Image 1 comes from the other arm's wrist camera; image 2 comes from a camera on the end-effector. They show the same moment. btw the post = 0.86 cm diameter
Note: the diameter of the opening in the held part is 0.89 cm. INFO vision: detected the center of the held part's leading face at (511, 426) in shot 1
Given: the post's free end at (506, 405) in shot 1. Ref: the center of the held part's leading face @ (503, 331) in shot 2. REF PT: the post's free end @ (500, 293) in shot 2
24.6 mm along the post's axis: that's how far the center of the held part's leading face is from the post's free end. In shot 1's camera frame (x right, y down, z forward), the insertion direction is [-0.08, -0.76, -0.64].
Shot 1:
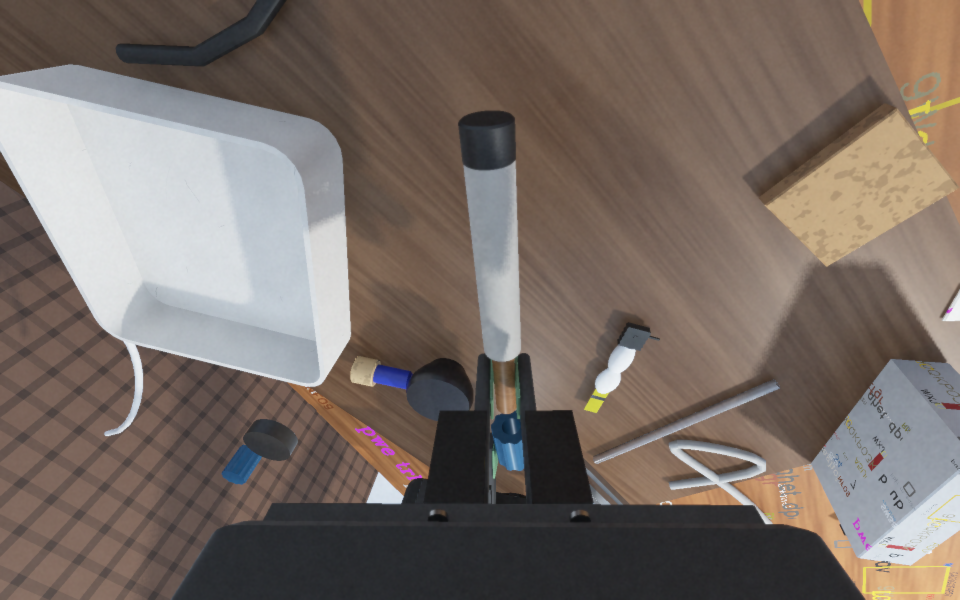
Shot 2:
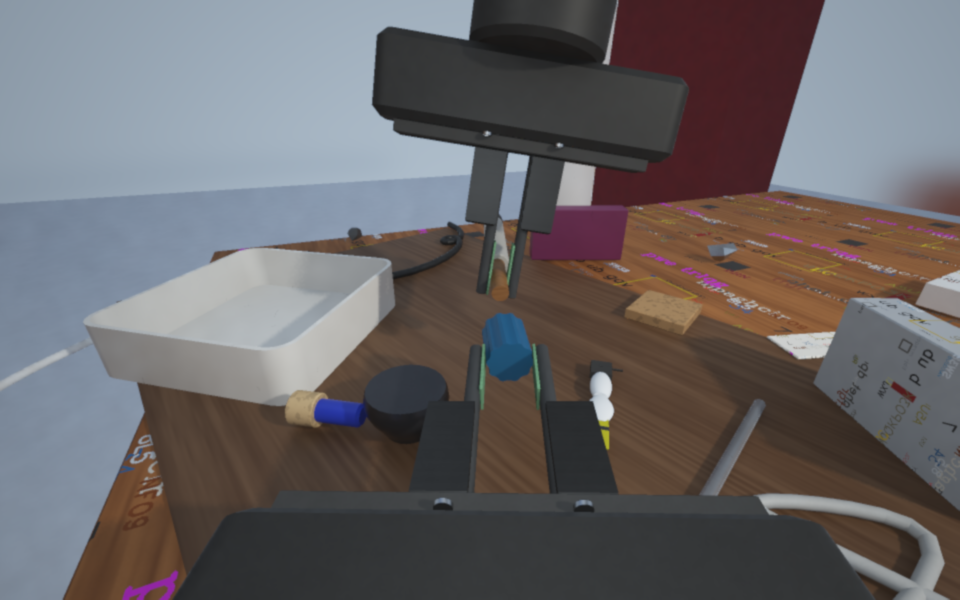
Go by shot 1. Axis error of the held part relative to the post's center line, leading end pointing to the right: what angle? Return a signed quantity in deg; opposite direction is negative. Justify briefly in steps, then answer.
Leading end at (511, 426)
20 mm back along its center line: (515, 449)
If it were straight, that would be at (512, 449)
The difference has a component of 2.7 px to the right
At about 1.98 px/mm, that's 2.7 / 1.98 = 1.4 mm
Its back end leans asin(1.4 / 20) = 4° that way, so its leading end points to the left
Answer: -4

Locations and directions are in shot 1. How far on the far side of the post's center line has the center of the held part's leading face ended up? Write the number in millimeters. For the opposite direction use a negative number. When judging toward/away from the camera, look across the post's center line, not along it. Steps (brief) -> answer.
Shot 1: leading end at (511, 426), post at (506, 405)
Shot 2: leading end at (503, 331), post at (500, 293)
Let g be the gap along the axis, d the offset away from shot 1's camera, and s the offset to the right in shot 1
s ≈ 1.4 mm
In shot 1 it looks 9.7 mm out along the axis: 0.59 g - 0.8 d + 0.01 s = 9.7
In shot 2 it looks 16.9 mm out along the axis: 0.46 g + 0.85 d + 0.25 s = 16.9
Solving: g = 24.7 mm, d = 6.1 mm
Answer: 6.1
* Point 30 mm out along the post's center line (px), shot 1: (509, 444)
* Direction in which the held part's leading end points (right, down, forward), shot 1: [-0.14, -0.76, -0.63]
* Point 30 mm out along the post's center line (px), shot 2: (503, 325)
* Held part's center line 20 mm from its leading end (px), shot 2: (509, 357)
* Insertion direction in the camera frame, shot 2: [-0.01, -0.49, 0.87]
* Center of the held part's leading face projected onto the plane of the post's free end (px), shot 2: (500, 304)
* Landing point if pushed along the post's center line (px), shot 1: (509, 393)
